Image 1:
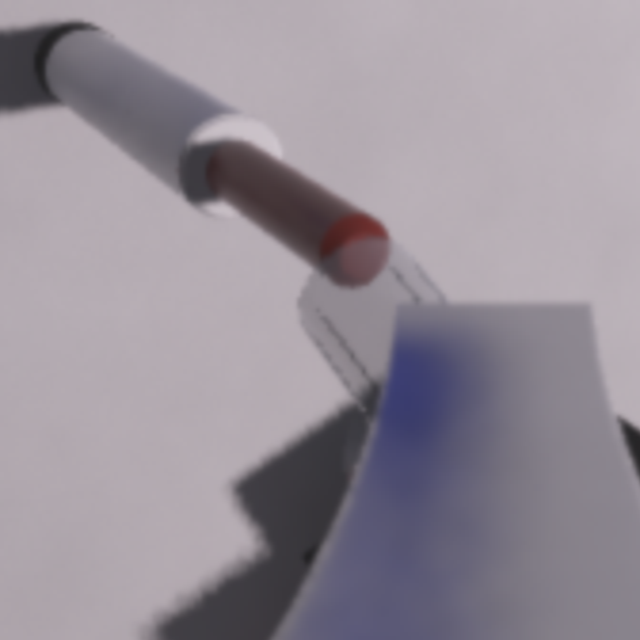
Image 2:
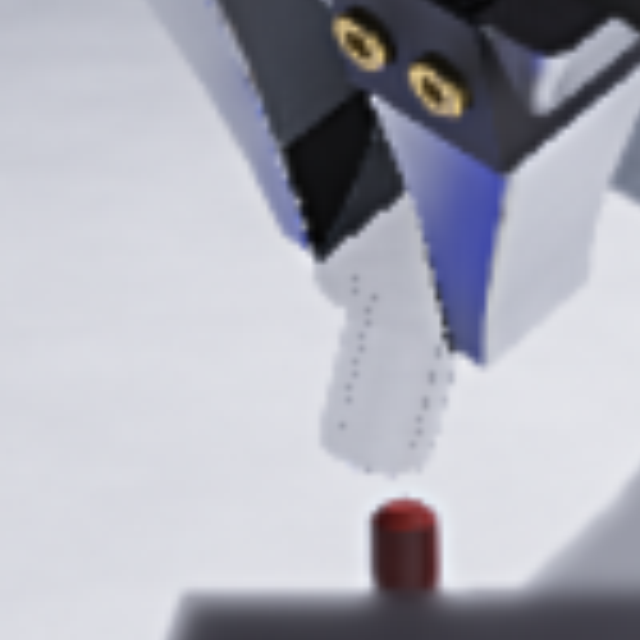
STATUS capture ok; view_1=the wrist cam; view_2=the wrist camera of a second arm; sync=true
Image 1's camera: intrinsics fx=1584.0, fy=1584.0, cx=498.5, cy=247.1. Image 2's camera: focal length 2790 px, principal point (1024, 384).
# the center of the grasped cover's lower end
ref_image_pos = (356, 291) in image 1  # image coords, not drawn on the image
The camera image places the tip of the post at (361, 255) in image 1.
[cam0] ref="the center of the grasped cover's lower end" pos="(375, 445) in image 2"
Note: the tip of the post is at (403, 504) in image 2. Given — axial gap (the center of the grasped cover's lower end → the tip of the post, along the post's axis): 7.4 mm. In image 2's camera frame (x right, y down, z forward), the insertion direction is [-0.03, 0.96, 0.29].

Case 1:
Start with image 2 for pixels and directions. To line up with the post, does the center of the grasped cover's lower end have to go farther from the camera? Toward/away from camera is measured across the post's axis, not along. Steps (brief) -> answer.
Image 2: leading end at (375, 445), post at (403, 504)
Image 1: leading end at (356, 291), post at (361, 255)
Let g be the gap along the axis, d the offset away from image 2's camera, and s the offset to the right in image 2
s ≈ -2.6 mm
In image 2 it looks 6.1 mm out along the axis: 0.94 g + 0.33 d = 6.1
In image 1 it looks 2.8 mm across the axis (down is positive): -1.0 d - 0.07 s = 2.8
Solving: g = 7.4 mm, d = -2.6 mm
=> yes
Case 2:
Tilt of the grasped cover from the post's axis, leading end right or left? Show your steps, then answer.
Leading end at (375, 445)
20 mm back along its center line: (418, 275)
If it were straight, that would be at (368, 253)
The difference has a component of 49.3 px right
At about 10.39 px/mm, that's 49.3 / 10.39 = 4.7 mm
Its rear end leans asin(4.7 / 20) = 14° that way, so its leading end points left
=> left
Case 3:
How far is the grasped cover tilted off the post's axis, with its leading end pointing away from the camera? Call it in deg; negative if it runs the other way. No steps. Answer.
13
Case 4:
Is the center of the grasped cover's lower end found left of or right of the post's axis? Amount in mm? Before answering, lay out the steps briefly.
Leading end at (375, 445), post at (403, 504)
Gap along the axis ≈ 7.4 mm
Pushed straight on, it lands at (378, 514)
Its miss has a component of 25.5 px left
Scale that way ≈ 10.0 px/mm
Offset = 25.5 / 10.0 = 2.6 mm
=> left, 2.6 mm
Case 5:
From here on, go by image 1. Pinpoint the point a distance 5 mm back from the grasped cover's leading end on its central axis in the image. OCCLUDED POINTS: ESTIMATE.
(382, 323)
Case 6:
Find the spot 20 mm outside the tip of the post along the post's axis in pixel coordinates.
(456, 319)
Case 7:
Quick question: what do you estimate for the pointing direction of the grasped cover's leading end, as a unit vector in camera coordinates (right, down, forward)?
[-0.50, -0.54, 0.68]
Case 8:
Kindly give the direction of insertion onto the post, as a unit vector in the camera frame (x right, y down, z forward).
[-0.46, -0.26, 0.85]
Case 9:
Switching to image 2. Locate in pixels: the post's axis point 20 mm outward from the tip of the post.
(396, 317)
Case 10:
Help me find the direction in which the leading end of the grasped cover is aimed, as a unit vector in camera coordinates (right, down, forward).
[-0.31, 0.84, 0.44]
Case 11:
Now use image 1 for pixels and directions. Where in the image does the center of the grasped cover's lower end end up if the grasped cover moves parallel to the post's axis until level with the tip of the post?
(325, 268)
